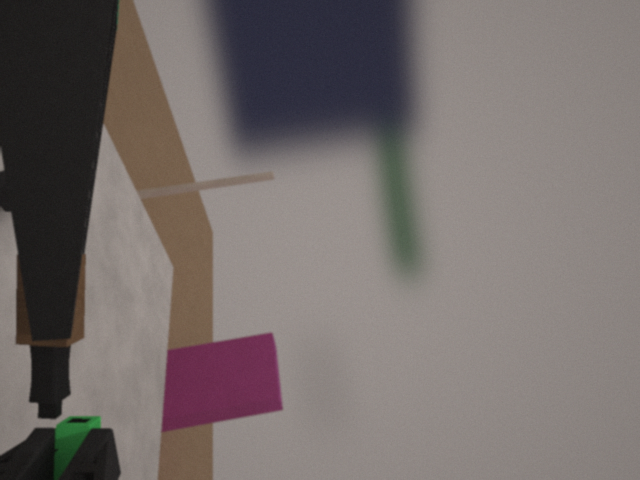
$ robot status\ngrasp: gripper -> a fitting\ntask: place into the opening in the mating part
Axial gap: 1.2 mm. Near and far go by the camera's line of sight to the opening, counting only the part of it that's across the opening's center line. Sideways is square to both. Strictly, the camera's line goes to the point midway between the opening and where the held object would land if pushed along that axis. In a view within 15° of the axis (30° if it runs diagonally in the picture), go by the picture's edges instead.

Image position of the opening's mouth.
[79, 420]
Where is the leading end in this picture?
[50, 416]
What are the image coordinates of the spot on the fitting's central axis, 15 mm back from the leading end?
[50, 370]
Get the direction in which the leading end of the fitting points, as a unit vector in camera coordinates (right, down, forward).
[-0.05, 1.00, 0.06]
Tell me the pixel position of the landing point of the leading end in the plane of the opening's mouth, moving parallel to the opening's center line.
[49, 420]
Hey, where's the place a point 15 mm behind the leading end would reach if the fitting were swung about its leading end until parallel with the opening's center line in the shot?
[51, 368]
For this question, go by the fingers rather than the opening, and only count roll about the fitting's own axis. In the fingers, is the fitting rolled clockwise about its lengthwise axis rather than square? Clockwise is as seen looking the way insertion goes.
Yes
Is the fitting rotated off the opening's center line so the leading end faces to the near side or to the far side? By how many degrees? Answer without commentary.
6 degrees to the far side
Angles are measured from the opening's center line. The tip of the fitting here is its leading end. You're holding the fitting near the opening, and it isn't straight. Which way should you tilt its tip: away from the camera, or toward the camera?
toward
